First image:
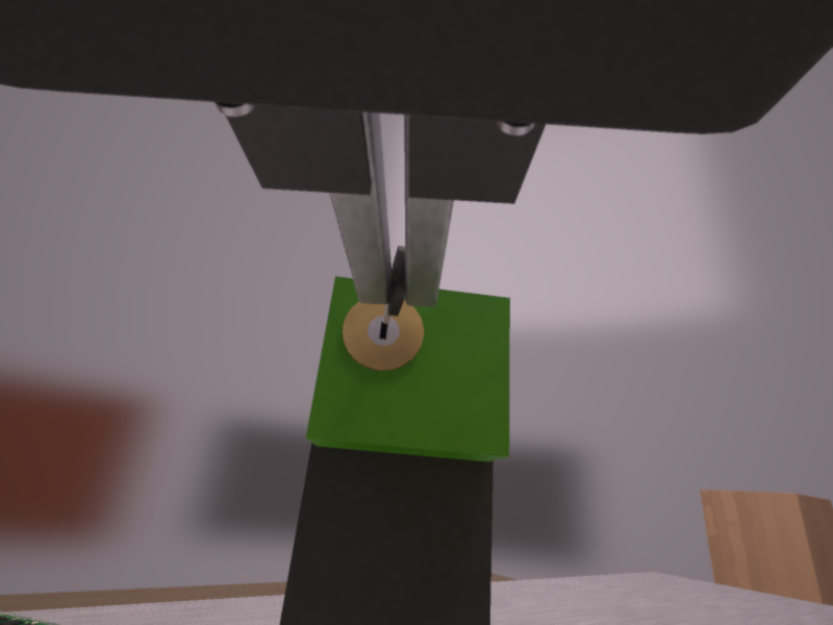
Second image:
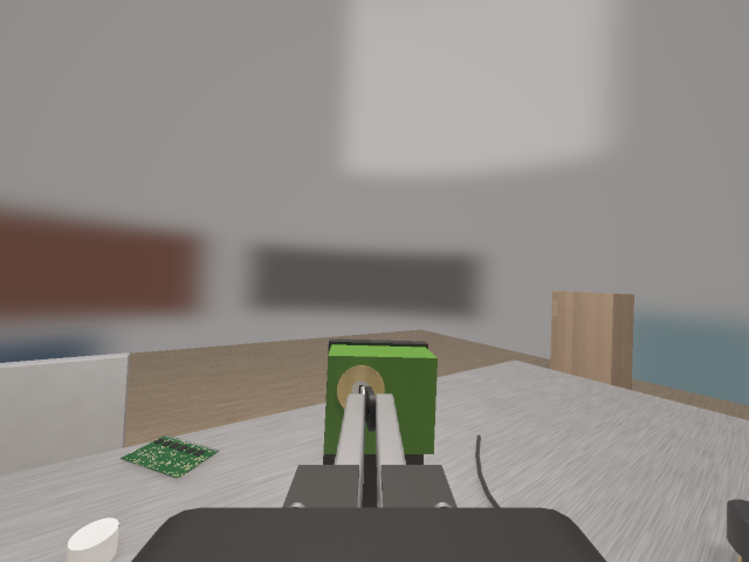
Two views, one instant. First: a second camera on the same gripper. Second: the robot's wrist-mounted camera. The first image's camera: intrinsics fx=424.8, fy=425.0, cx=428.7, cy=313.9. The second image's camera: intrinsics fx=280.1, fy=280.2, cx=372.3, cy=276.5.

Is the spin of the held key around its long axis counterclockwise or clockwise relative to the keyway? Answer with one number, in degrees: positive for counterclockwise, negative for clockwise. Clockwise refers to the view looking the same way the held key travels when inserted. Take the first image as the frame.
2

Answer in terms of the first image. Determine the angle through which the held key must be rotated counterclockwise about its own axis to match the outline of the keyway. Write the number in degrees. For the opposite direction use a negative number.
-2

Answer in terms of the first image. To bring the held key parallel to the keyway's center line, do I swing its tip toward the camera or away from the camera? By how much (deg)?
Away, 2°

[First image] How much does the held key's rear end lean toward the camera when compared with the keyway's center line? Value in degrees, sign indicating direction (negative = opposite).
-2

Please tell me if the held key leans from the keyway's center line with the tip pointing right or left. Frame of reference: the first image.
Left

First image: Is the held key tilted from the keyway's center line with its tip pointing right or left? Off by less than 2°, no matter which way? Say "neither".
Left

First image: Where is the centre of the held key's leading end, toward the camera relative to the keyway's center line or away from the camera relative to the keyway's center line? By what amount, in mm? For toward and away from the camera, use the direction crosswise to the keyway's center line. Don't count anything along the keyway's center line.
Away, 3.0 mm
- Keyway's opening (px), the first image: (383, 330)
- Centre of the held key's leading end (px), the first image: (385, 318)
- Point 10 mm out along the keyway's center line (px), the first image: (384, 321)
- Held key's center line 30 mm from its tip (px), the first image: (397, 282)
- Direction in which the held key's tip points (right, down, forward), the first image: [-0.22, 0.40, 0.89]
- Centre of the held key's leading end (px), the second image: (361, 388)
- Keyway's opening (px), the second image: (360, 390)
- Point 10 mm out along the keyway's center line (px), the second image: (361, 396)
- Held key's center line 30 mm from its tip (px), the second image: (369, 407)
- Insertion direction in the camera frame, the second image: [-0.08, 0.01, 1.00]
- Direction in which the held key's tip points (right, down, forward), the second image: [-0.18, 0.05, 0.98]
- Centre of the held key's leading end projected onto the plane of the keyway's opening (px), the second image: (361, 385)
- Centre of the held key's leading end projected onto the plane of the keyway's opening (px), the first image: (385, 323)
